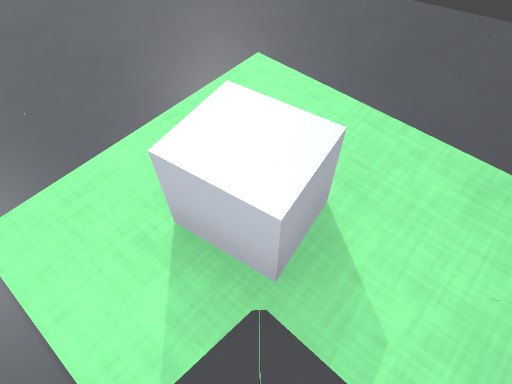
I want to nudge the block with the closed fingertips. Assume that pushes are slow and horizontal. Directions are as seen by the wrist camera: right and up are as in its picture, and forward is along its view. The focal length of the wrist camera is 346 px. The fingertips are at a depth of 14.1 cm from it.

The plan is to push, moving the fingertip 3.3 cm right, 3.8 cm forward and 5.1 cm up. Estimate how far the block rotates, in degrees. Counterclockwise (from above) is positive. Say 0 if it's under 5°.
0
